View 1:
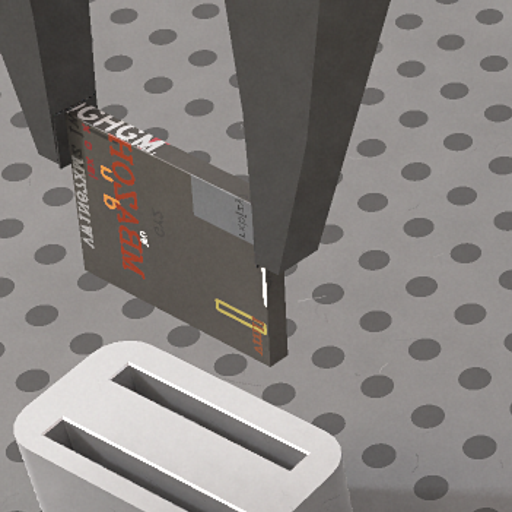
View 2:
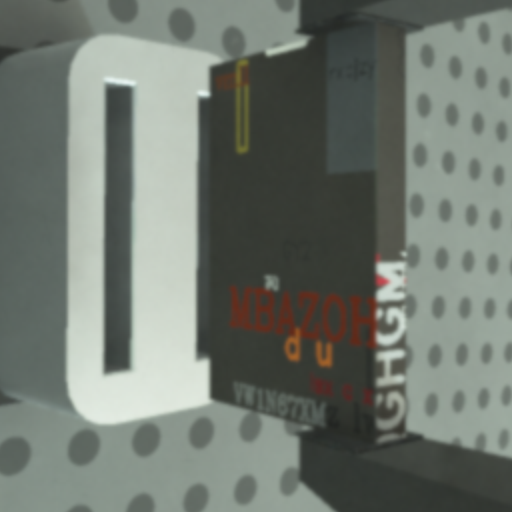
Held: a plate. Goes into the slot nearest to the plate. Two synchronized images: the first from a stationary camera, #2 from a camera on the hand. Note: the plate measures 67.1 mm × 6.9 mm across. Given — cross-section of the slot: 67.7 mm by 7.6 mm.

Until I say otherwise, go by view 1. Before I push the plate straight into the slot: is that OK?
Not yet. Swing the plate's rear end 7 degrees to the left and 4 degrees toward the viewer, pivoting on its leading end. Move the plate 1.0 mm to the left and 0.8 mm toward the viewer. Then slide it straight in.
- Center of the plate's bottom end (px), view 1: [184, 312]
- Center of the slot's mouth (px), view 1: [207, 415]
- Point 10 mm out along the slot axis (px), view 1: [200, 390]
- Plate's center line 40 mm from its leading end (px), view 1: [173, 187]
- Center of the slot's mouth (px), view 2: [119, 228]
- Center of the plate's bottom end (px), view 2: [223, 232]
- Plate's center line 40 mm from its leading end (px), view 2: [351, 232]
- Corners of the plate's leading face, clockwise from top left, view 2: [208, 66], [237, 70], [237, 394], [208, 399]
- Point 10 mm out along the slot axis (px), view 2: [145, 229]
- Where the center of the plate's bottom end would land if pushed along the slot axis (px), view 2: [115, 228]
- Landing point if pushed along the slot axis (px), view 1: [210, 412]
